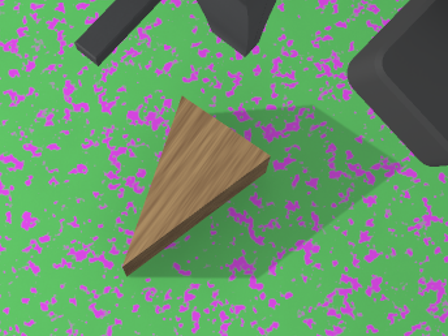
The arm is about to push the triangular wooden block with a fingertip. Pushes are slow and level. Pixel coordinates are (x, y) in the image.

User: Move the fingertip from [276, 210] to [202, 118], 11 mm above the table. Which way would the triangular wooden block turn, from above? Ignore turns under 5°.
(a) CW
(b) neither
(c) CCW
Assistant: c
